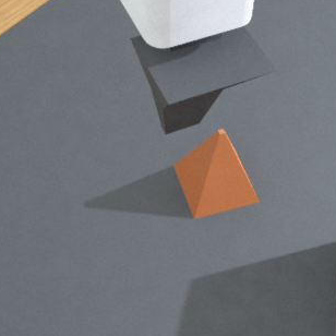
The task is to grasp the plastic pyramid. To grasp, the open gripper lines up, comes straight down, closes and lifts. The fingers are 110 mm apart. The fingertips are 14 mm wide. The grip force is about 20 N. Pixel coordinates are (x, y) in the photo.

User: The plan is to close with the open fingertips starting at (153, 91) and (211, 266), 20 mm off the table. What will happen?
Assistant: The fingers miss it, and close on air.
